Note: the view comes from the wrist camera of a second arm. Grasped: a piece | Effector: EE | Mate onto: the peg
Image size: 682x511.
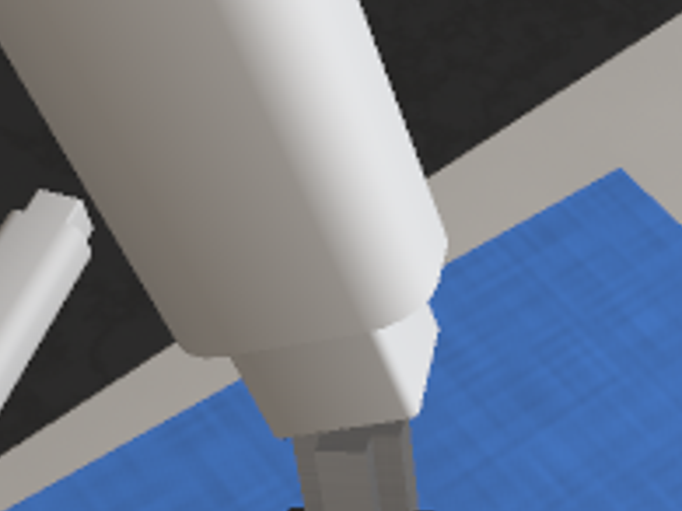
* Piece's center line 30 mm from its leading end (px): [224, 97]
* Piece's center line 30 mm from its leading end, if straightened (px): [318, 74]
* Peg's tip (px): [350, 421]
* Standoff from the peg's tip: 0.38 cm
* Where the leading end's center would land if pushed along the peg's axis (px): [364, 415]
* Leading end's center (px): [359, 382]
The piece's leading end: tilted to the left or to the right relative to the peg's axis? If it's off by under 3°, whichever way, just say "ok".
Right
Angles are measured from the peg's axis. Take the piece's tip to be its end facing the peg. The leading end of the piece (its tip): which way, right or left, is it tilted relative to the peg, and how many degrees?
Right, 14.8°
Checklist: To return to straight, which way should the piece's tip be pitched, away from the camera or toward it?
The tip should be pitched 2.9° toward the camera.
